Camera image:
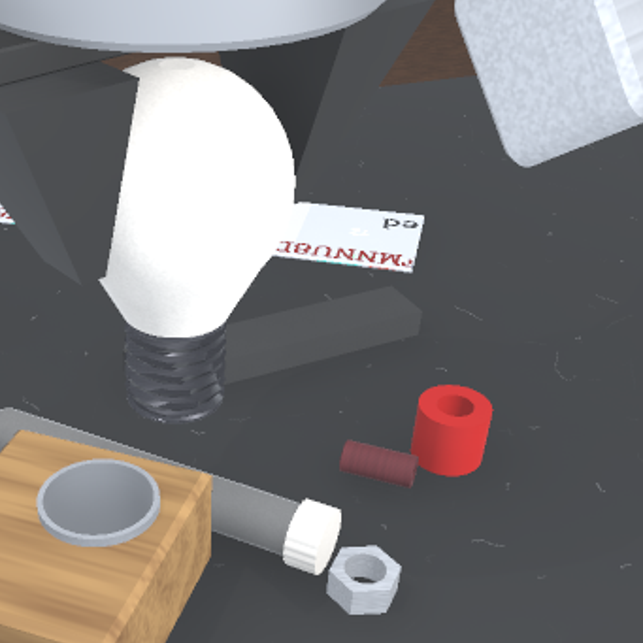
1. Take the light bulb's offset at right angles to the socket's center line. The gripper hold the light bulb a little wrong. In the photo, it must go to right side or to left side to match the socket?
Left side
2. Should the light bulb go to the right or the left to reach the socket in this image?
The left
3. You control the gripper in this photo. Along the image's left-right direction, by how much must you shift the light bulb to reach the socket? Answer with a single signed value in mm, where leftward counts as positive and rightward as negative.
+20 mm
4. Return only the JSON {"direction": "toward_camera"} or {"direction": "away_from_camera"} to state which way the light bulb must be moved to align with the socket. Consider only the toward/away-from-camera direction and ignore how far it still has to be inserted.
{"direction": "toward_camera"}
